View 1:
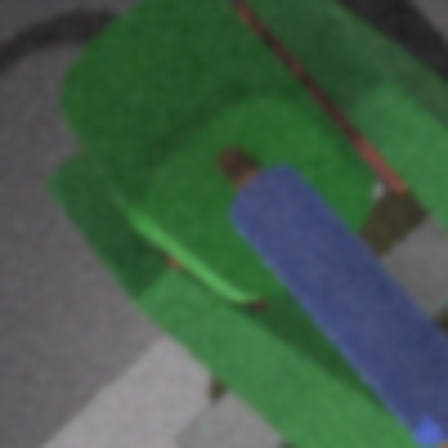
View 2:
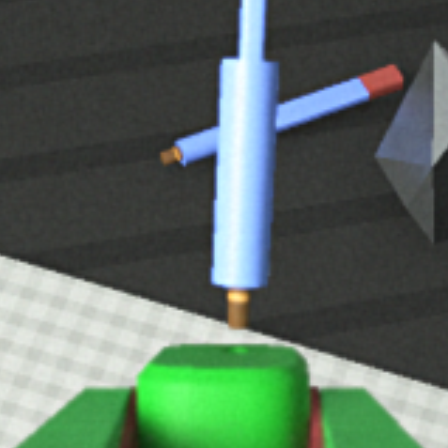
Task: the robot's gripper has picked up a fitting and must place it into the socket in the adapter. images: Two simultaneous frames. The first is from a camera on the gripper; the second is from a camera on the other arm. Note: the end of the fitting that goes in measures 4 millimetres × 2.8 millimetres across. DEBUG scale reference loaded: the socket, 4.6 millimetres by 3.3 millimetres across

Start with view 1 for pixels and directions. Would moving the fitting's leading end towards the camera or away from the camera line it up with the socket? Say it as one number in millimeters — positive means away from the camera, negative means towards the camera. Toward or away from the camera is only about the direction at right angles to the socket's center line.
5
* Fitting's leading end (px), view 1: (232, 160)
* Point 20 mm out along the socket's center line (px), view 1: (352, 312)
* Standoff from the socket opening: 2 mm
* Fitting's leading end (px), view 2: (238, 327)
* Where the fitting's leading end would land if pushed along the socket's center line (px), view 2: (238, 346)
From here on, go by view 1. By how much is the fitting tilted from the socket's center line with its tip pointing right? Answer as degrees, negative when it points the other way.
-3
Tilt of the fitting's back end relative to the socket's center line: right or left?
Right
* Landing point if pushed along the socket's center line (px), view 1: (220, 144)
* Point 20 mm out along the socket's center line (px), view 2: (235, 186)
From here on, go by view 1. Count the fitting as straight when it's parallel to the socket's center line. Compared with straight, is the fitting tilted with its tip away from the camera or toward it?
It's tilted with its tip toward the camera.
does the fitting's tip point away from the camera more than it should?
no
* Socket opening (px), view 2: (234, 350)
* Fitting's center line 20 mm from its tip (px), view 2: (245, 167)
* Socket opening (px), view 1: (243, 171)
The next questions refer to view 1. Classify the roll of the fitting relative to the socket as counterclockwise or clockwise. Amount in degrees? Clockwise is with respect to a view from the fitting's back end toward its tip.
Can't tell exactly from this view: somewhere between 28° clockwise and 9° counterclockwise. A closer look or another angle would help.
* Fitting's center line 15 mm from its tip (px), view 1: (326, 267)
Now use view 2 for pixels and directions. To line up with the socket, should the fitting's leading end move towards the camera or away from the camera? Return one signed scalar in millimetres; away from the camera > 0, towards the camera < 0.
-5
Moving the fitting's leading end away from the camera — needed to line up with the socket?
No
